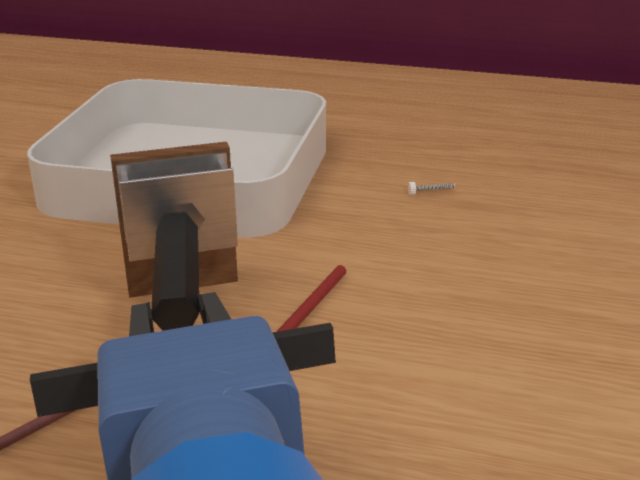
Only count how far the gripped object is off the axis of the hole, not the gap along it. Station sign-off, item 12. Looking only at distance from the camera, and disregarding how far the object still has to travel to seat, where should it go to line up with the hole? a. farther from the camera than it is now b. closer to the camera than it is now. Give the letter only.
b
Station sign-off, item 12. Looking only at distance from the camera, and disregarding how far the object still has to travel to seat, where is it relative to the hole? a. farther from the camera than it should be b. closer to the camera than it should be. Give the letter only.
a
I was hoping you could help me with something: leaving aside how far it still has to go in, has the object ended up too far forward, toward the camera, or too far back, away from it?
back
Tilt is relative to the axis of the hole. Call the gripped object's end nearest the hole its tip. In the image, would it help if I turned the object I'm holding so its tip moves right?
No
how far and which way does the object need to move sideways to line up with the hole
4 mm right
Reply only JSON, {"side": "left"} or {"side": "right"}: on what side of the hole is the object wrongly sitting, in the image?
{"side": "left"}
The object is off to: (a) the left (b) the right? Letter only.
a
